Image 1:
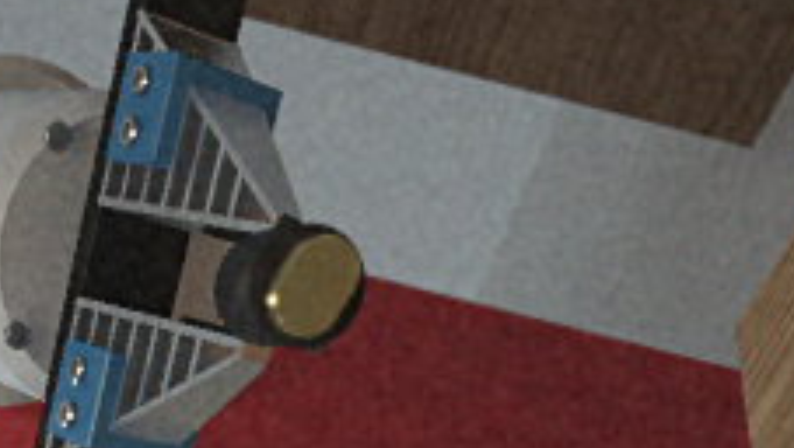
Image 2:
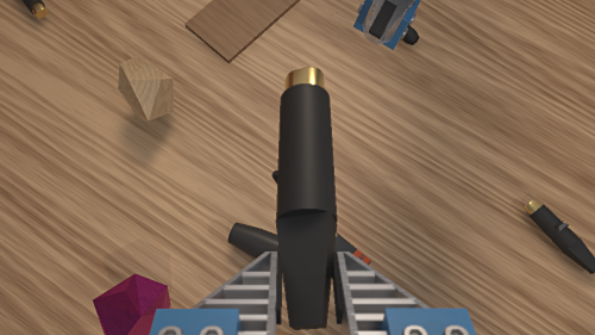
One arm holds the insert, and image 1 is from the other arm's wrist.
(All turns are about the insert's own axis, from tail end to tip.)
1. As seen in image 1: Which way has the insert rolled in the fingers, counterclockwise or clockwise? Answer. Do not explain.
Clockwise
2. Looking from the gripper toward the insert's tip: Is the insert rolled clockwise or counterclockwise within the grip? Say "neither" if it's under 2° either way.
Counterclockwise
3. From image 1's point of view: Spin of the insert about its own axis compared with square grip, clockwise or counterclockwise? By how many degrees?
Clockwise, 17.7°
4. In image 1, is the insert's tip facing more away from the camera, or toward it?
Toward
